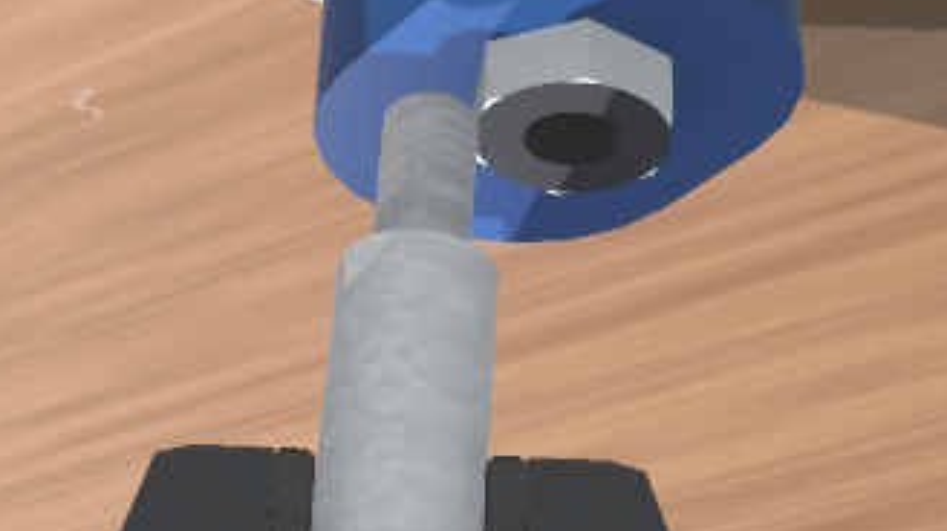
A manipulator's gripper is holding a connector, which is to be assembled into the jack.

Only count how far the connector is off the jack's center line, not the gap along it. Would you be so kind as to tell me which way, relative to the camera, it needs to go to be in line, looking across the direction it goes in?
Away from the camera
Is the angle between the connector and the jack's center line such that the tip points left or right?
Right
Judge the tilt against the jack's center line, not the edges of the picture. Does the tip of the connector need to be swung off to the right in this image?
No.
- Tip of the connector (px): [432, 109]
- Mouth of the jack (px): [571, 138]
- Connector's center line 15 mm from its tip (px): [413, 335]
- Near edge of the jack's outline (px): [573, 111]
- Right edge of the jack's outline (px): [620, 139]
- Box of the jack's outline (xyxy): [522, 111, 620, 165]
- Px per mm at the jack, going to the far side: 9.4
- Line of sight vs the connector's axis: 55°
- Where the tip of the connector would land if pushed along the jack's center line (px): [432, 106]
